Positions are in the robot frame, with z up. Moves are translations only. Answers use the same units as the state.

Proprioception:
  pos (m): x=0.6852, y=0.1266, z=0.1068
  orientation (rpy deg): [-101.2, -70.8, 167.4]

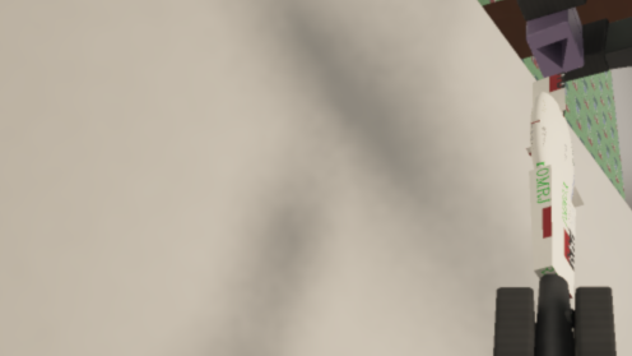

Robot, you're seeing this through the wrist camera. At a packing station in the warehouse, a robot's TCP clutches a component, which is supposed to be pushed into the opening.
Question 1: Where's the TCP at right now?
x=0.6852, y=0.1266, z=0.1068
